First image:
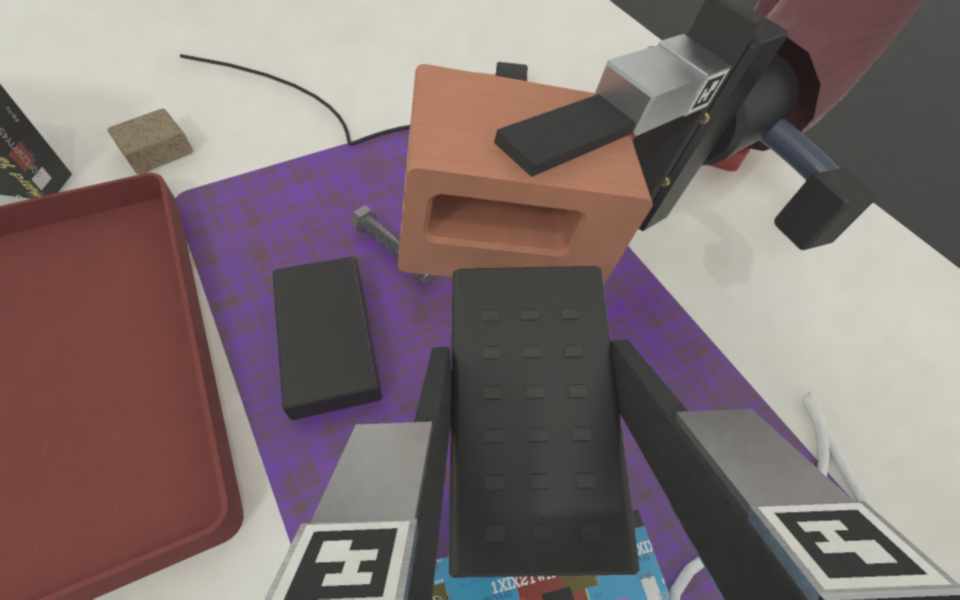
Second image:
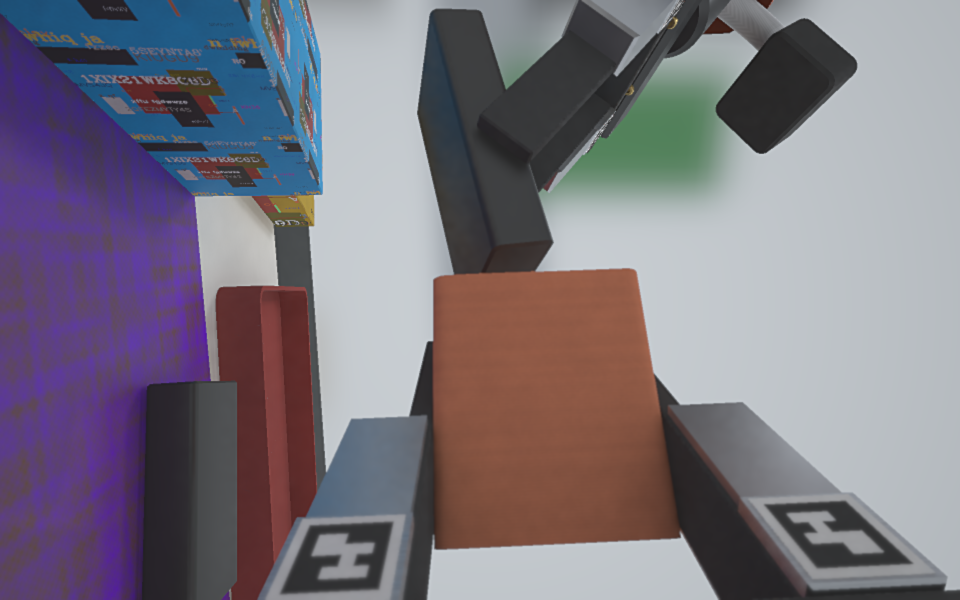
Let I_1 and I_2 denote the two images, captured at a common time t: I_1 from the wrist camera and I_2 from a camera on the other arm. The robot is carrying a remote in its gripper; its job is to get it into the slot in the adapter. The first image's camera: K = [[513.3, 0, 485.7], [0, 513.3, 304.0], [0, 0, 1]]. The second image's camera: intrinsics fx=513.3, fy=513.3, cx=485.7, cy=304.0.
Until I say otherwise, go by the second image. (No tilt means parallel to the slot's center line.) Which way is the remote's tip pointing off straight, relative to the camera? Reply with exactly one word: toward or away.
away
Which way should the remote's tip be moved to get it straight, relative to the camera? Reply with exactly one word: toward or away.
toward
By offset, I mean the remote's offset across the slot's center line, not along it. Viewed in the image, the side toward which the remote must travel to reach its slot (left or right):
Right
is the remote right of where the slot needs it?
no
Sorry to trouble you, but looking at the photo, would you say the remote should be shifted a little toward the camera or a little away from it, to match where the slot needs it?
away
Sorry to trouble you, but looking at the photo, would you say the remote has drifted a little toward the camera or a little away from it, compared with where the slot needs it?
toward
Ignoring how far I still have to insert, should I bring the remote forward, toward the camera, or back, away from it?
I should bring it back.
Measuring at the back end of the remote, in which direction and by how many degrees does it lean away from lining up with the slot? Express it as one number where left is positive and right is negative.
+11°
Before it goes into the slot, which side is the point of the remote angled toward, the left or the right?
It's angled toward the right.
